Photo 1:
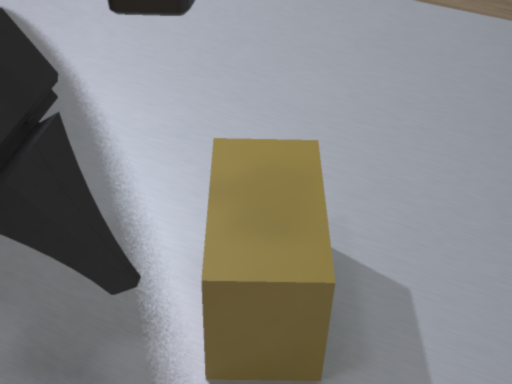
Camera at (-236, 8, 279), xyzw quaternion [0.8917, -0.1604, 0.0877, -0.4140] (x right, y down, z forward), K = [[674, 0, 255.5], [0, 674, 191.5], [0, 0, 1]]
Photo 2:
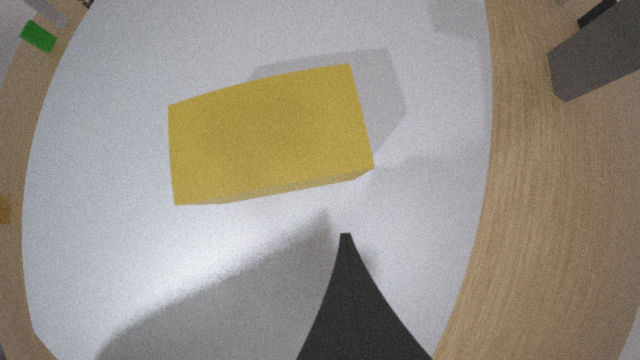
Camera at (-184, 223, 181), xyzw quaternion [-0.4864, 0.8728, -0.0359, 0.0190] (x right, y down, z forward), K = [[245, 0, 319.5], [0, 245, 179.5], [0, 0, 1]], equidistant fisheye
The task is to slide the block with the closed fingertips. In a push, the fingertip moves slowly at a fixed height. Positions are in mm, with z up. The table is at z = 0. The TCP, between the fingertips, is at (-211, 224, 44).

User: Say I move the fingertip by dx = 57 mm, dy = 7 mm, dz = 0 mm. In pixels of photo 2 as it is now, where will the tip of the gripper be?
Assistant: (280, 162)

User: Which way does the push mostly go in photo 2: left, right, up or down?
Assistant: up

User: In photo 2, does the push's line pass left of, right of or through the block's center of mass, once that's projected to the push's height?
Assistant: Through it

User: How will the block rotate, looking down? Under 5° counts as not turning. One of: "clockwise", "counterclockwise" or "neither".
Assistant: neither

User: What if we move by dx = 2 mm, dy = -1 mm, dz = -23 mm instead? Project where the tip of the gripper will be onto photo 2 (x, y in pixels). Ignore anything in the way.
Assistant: (340, 232)

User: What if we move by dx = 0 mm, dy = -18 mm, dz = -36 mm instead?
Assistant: (361, 219)

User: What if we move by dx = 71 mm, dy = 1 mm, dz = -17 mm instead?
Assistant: (282, 144)
